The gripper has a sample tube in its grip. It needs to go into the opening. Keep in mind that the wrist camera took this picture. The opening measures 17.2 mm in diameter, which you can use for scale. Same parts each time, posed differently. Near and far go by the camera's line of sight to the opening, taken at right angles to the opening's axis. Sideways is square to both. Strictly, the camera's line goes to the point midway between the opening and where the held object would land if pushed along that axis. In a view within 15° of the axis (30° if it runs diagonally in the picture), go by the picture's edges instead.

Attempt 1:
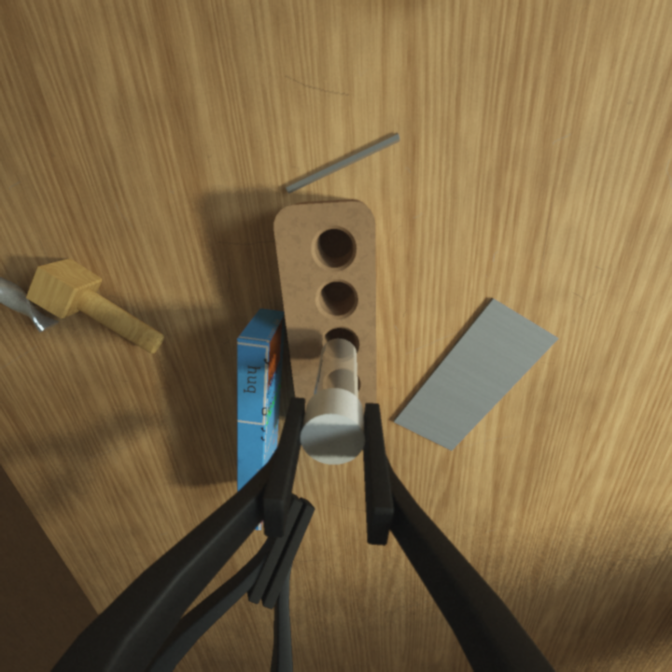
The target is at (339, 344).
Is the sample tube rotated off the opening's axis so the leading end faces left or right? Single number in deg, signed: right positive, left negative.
0
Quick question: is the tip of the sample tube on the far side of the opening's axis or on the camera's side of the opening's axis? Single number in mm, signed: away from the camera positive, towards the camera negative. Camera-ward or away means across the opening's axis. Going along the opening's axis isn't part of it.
0.0

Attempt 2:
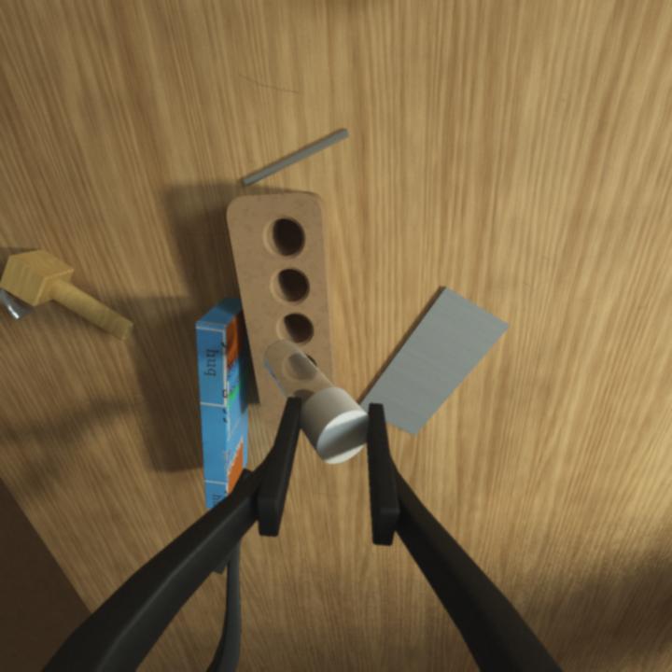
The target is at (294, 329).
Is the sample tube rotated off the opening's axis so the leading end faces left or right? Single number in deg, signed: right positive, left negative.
-29
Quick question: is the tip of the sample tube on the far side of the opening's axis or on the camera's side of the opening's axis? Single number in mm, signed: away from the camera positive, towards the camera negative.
2.2

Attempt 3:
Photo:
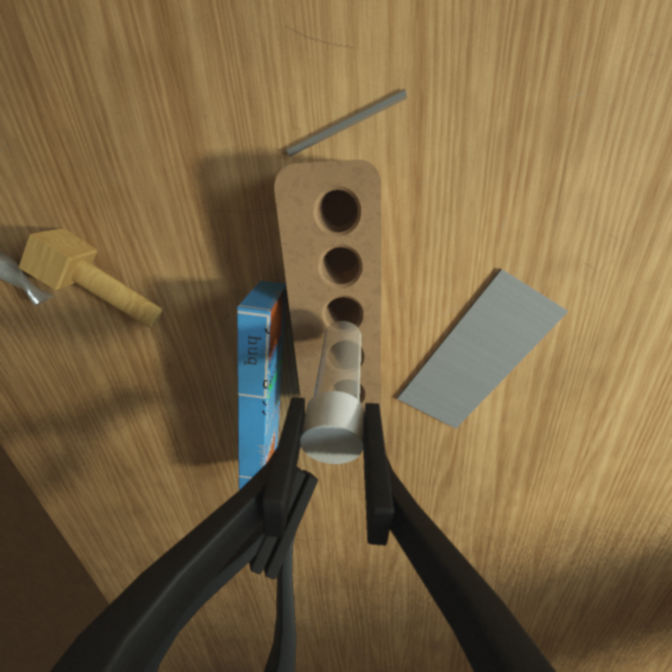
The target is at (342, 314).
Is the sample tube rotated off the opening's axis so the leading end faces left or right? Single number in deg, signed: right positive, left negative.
2
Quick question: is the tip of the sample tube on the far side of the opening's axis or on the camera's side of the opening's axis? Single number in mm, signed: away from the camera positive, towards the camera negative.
4.9

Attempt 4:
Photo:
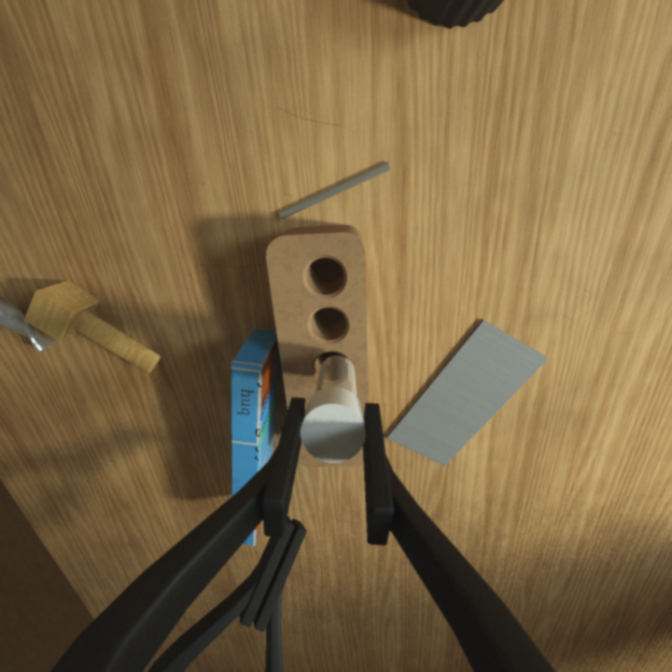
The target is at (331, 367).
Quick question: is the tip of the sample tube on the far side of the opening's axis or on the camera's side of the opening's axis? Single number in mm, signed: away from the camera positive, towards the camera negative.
-3.2

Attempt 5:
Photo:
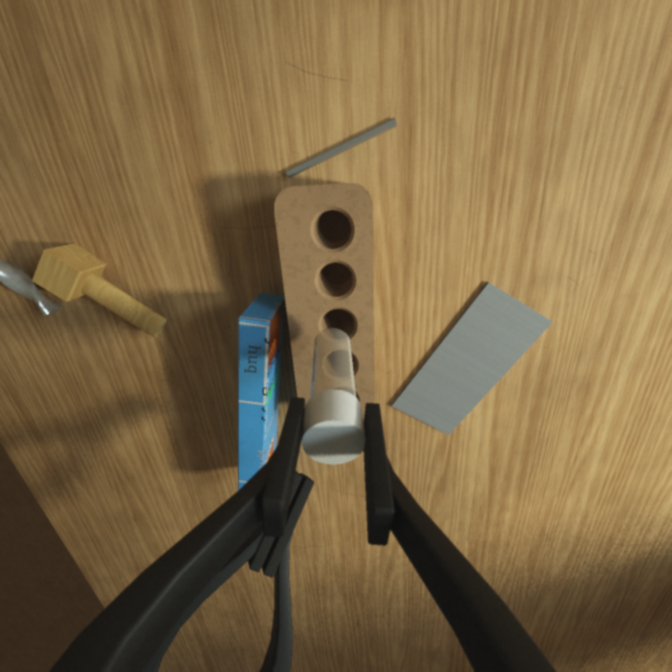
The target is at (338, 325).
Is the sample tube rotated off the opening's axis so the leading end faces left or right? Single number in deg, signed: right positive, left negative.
-4
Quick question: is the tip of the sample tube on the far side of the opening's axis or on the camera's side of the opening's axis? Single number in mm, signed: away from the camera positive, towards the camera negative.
1.4

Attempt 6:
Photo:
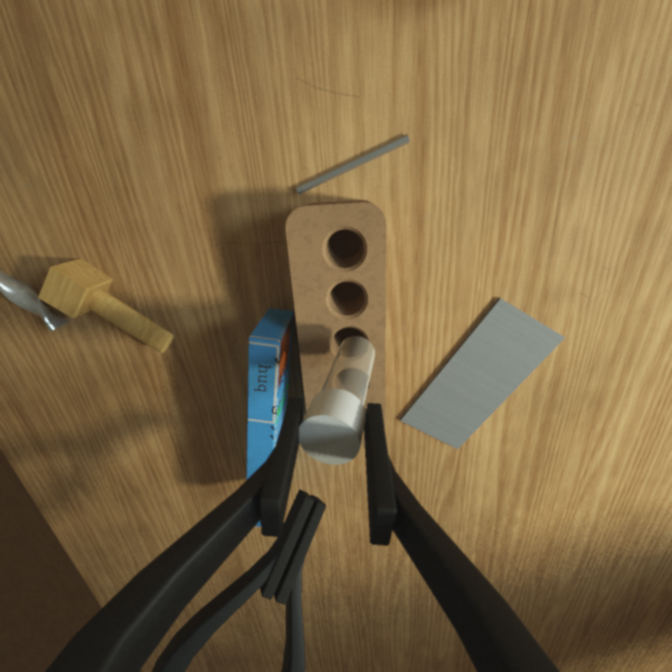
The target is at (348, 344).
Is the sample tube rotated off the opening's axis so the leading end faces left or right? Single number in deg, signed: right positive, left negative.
10
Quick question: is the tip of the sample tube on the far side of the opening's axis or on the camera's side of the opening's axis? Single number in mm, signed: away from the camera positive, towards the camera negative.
-2.2

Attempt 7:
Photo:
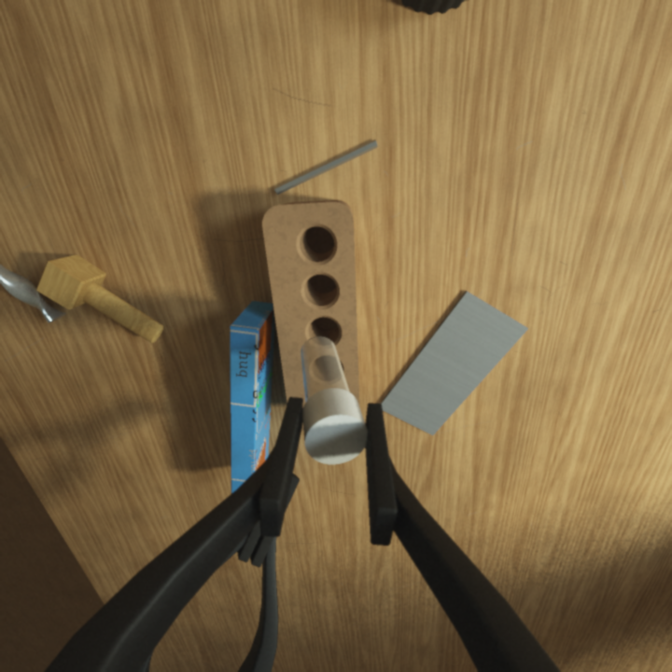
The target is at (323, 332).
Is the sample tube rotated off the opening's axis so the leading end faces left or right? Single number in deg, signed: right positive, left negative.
-11
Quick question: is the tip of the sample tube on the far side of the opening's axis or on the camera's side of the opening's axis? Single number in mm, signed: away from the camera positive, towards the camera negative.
-2.0

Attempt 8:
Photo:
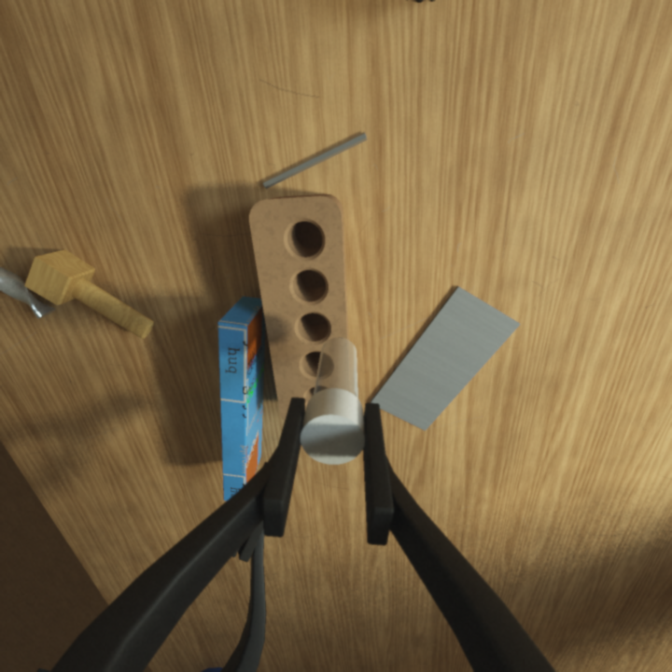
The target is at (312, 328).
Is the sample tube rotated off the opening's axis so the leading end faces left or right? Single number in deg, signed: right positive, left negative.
0
